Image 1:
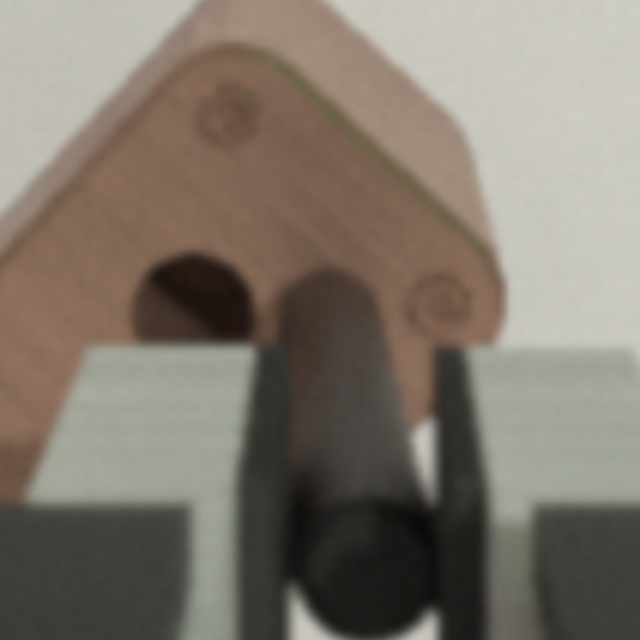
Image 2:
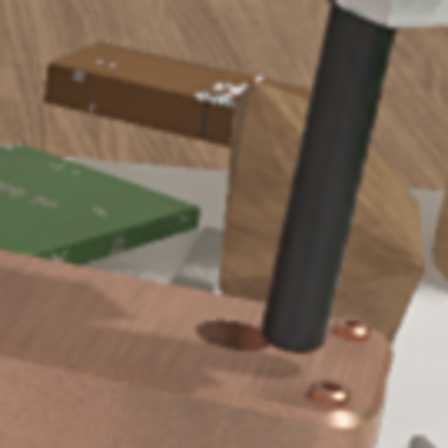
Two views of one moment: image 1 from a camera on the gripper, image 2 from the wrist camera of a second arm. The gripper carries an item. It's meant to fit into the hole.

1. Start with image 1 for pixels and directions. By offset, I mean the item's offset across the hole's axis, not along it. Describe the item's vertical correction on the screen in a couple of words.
Move it down
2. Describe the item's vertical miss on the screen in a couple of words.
Too far up
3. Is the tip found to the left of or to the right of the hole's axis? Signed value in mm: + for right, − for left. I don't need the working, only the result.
10
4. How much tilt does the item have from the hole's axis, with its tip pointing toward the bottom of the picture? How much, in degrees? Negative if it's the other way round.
2
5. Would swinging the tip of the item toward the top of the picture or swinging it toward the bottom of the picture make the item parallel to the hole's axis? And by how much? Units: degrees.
2° up
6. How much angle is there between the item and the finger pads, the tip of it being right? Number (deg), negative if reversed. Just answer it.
-3
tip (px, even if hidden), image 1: [328, 317]
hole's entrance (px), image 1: [193, 315]
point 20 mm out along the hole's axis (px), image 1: [172, 394]
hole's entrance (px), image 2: [234, 335]
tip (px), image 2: [290, 342]
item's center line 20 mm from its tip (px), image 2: [326, 180]
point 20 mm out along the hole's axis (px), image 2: [258, 176]
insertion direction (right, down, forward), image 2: [-0.11, 0.94, 0.33]
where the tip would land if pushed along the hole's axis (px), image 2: [286, 368]
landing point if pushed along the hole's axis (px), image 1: [328, 305]
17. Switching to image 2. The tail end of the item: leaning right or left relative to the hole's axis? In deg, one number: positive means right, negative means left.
3
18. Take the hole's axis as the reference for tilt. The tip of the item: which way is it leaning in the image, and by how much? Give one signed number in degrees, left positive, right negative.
3°
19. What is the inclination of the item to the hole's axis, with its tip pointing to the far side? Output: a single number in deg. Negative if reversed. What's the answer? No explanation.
1
